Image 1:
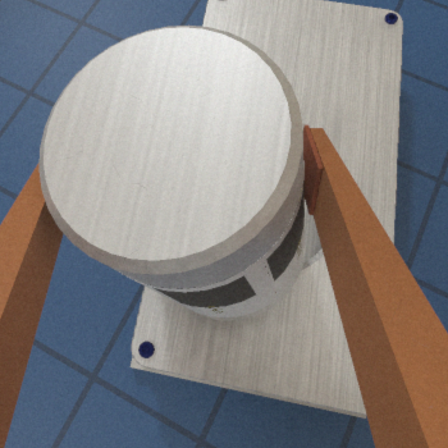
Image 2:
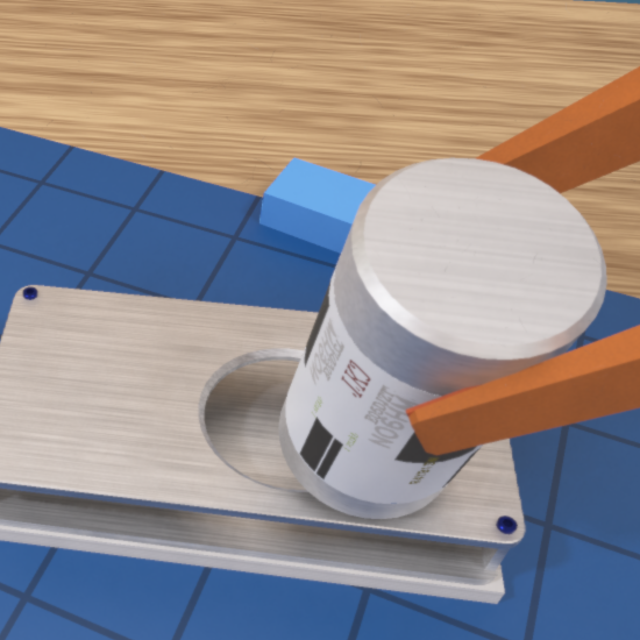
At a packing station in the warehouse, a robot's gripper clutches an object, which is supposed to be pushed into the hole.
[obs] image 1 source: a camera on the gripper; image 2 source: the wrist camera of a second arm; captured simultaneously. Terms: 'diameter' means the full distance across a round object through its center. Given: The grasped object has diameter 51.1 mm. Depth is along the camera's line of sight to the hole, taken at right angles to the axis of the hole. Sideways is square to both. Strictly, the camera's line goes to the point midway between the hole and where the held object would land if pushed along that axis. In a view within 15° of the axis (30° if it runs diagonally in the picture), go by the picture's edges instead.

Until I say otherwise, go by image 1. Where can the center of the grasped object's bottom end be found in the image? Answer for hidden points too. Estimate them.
[229, 245]
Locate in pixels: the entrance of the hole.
[265, 199]
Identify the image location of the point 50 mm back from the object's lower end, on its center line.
[202, 201]
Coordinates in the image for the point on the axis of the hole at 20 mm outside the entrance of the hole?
[273, 180]
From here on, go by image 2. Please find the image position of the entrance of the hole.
[290, 415]
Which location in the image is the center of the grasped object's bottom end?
[364, 439]
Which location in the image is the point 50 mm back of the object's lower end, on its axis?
[417, 351]
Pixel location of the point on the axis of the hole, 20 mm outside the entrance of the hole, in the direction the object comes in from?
[301, 371]
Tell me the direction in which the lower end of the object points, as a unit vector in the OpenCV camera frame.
[0.00, 0.46, 0.89]
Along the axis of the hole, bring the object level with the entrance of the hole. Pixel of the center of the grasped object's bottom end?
[360, 450]
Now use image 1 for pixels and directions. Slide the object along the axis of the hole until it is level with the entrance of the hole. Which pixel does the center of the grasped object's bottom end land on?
[228, 248]
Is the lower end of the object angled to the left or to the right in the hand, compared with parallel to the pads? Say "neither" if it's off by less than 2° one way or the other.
Right
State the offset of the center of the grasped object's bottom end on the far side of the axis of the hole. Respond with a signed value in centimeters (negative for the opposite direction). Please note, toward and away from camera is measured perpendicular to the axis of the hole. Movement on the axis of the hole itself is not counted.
-2.26
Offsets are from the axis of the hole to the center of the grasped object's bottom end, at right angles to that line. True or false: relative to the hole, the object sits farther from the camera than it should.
False
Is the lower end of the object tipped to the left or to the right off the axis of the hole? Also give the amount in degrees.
Right, 11°
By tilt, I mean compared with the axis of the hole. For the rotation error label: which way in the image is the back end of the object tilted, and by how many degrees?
Left, 11°
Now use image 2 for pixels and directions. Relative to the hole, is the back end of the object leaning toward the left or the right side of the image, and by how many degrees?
Toward the right side, 5 degrees
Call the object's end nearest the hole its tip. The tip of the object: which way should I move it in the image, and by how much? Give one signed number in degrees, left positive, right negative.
-5°
